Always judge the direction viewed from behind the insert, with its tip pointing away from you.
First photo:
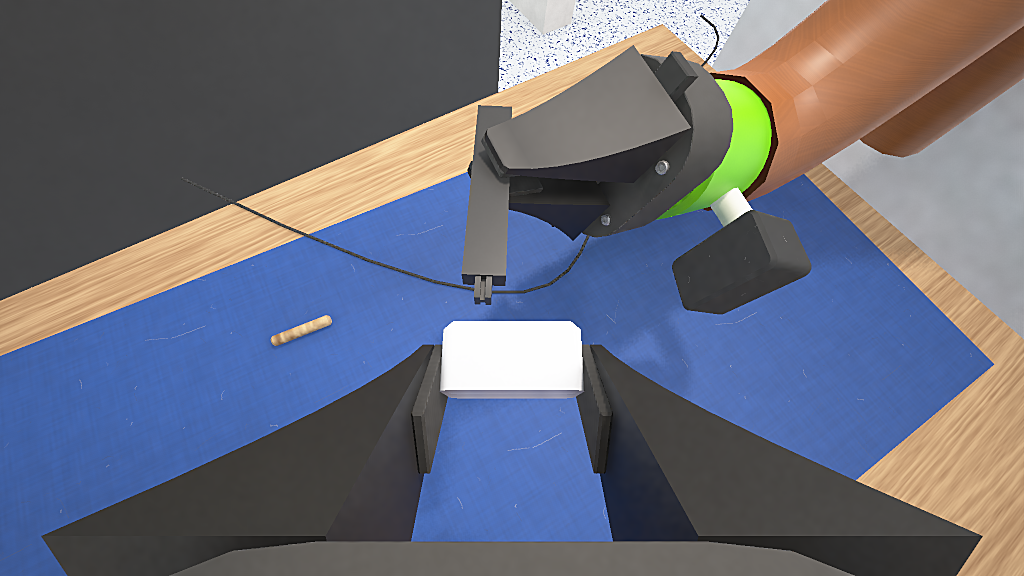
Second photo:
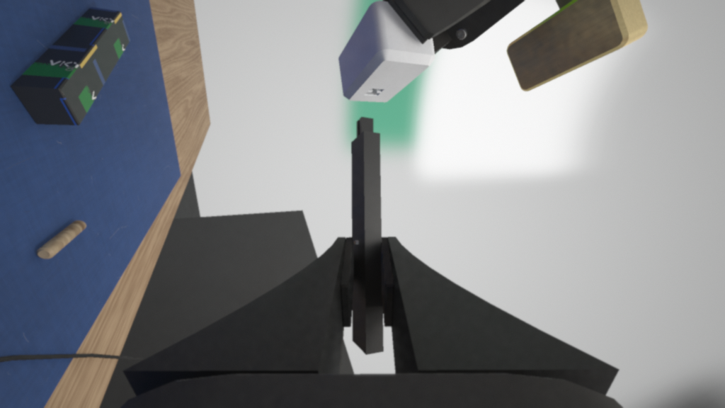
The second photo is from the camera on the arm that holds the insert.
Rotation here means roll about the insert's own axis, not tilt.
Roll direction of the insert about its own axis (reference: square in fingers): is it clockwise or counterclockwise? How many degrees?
clockwise, 23°
